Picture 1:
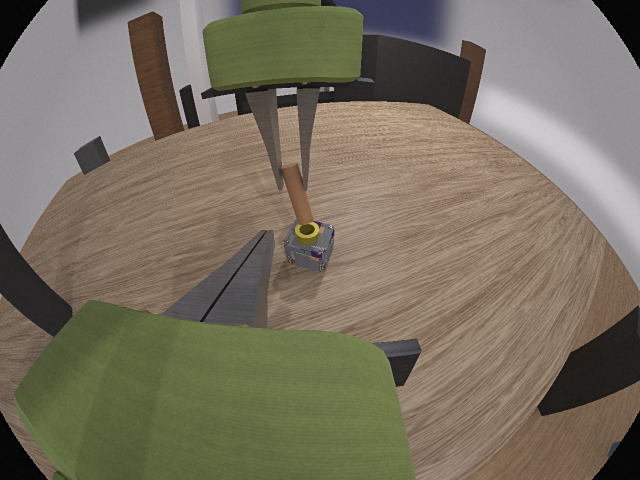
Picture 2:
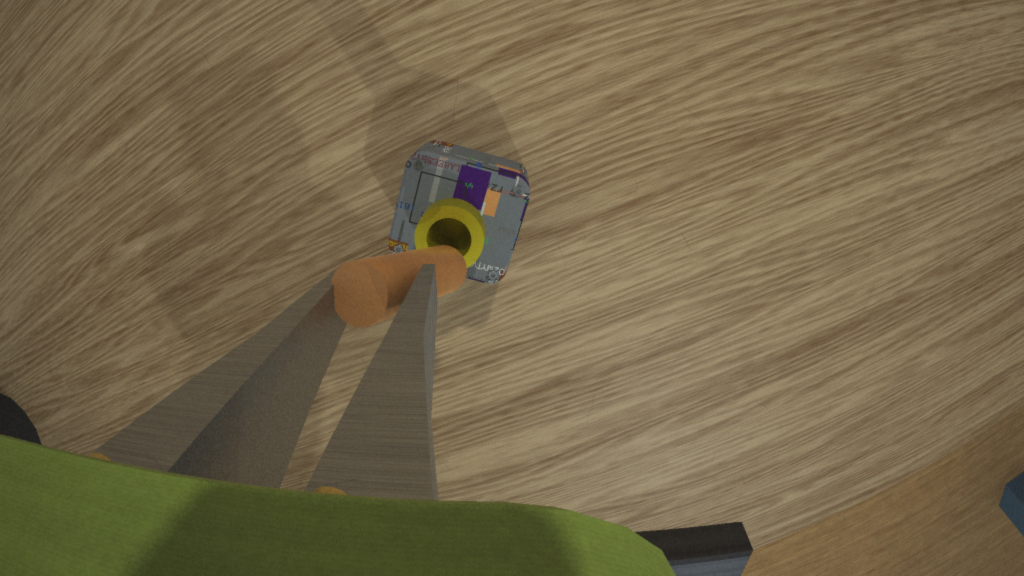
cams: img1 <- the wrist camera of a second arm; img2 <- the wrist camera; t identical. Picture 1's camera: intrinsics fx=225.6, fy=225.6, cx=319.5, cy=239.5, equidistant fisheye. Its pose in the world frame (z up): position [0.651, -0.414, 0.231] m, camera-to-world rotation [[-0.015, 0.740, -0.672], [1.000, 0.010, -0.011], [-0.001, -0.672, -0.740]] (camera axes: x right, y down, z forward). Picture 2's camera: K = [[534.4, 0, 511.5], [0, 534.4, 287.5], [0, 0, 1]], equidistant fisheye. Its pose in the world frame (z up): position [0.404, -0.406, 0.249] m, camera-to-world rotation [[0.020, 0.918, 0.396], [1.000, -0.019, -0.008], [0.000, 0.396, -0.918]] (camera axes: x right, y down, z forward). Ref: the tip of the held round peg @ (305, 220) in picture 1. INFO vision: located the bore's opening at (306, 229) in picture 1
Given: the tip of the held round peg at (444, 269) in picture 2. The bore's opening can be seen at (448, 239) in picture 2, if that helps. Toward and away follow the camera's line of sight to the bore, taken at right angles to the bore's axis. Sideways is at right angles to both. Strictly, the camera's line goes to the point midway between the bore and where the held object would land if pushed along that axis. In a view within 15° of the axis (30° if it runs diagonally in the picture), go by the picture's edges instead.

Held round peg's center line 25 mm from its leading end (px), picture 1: (299, 199)
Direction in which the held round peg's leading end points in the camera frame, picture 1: [0.24, 0.82, 0.52]
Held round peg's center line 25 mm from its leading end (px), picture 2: (416, 277)
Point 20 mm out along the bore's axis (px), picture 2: (442, 257)
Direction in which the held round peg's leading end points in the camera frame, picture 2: [0.24, -0.14, 0.96]
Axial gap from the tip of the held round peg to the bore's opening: 18.2 mm
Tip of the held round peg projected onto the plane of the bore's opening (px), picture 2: (449, 252)
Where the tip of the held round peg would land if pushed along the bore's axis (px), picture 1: (306, 232)
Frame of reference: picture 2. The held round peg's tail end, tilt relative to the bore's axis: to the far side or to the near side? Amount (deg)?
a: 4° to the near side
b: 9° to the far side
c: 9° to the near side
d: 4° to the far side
c
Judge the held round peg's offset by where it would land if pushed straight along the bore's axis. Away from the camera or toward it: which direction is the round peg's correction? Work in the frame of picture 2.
Toward the camera.
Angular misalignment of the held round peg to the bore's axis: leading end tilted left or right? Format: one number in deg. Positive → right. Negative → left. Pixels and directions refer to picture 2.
18
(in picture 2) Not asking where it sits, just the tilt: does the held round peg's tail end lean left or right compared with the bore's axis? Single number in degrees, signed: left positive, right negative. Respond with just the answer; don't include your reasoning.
18
